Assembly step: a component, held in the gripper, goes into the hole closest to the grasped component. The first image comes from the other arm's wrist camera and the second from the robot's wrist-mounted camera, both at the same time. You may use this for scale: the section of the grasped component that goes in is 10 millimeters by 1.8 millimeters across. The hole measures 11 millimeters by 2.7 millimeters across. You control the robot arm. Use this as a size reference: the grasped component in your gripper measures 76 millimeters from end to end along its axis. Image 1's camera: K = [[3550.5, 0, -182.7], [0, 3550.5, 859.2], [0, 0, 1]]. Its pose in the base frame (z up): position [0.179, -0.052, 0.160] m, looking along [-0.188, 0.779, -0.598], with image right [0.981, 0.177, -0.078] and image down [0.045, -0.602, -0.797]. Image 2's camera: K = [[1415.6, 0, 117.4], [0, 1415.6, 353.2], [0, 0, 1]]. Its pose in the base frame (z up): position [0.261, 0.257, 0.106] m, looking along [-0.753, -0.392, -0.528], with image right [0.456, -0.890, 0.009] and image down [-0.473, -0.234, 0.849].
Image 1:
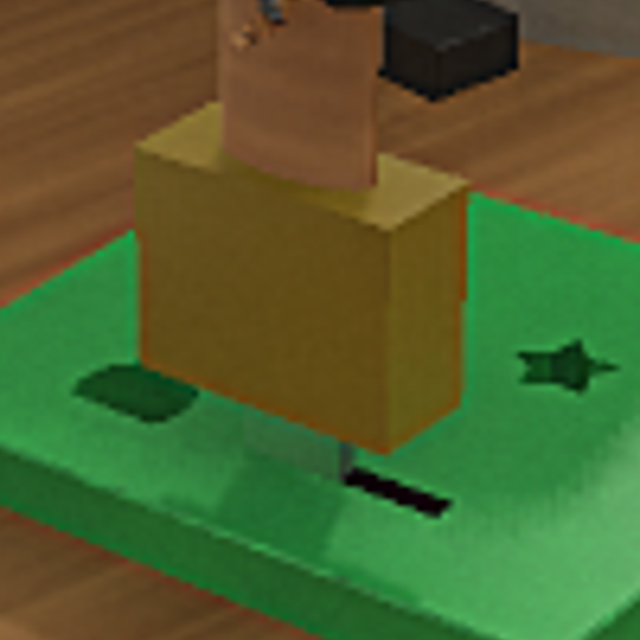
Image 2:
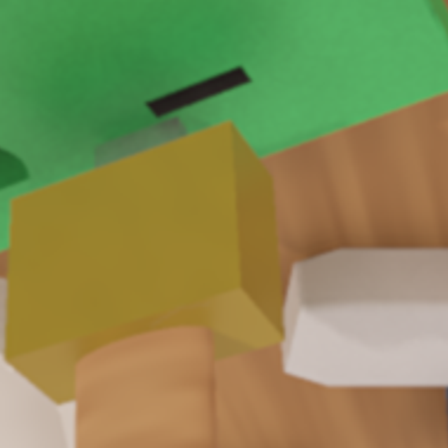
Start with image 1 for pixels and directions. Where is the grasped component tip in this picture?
[297, 460]

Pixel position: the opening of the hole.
[389, 489]

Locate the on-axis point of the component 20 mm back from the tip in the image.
[298, 240]

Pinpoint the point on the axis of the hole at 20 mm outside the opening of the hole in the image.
[394, 269]

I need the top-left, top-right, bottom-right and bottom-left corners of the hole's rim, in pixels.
[324, 476], [344, 462], [455, 503], [435, 518]

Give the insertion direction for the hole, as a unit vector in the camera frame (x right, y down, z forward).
[0.08, 0.80, 0.60]

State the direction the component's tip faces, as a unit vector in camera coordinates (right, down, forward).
[0.08, 0.80, 0.59]

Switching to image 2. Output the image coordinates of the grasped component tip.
[140, 135]

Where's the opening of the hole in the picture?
[198, 92]

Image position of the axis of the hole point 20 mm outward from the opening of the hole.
[206, 251]

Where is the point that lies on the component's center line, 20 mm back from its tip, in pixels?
[142, 293]

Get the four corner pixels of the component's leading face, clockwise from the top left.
[96, 145], [176, 116], [184, 125], [104, 154]

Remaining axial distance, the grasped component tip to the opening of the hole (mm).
1 mm

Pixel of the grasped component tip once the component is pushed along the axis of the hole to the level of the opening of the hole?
[139, 128]

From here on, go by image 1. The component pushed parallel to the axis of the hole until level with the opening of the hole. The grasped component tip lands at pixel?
[297, 470]

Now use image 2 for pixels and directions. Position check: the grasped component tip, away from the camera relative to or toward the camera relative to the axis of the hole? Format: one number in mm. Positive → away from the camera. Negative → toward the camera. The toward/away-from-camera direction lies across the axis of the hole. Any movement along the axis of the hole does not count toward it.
5

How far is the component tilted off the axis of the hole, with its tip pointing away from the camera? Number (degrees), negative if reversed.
0

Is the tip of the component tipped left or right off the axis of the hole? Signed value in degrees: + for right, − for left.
0

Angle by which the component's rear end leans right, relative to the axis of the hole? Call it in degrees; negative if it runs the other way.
0

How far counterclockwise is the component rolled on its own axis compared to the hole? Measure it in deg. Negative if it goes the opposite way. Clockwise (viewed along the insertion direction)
-1

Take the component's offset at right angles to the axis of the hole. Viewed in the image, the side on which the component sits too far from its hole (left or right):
Left
